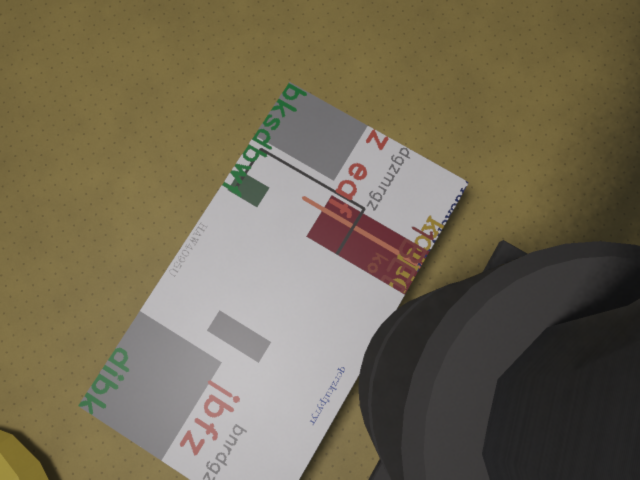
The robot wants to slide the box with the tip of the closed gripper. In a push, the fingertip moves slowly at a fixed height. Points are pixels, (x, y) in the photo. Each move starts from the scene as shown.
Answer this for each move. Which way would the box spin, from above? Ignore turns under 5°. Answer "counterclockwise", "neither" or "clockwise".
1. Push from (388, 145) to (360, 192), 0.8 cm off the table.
neither
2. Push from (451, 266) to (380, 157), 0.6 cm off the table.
counterclockwise
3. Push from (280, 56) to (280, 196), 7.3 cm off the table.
clockwise
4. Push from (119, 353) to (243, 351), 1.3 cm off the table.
counterclockwise
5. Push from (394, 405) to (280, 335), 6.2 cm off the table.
clockwise
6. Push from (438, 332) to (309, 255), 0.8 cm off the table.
counterclockwise
